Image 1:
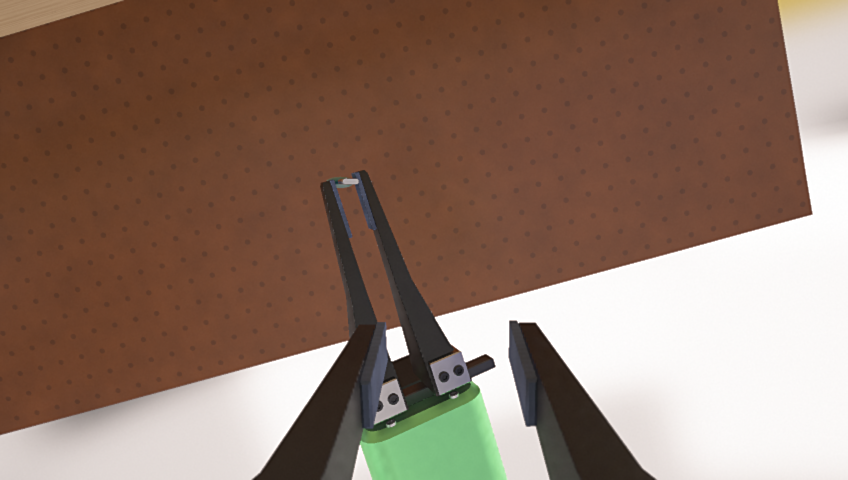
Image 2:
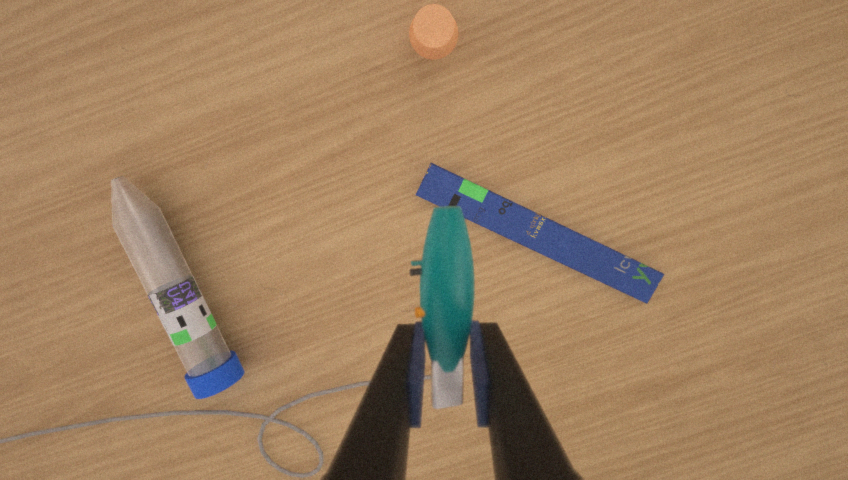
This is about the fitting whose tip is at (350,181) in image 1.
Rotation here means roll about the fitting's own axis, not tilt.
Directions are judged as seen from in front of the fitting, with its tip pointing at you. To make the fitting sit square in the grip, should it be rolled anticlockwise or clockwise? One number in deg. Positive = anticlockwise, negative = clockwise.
18
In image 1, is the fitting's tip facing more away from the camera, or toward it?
Toward
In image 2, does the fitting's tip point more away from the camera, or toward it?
Away
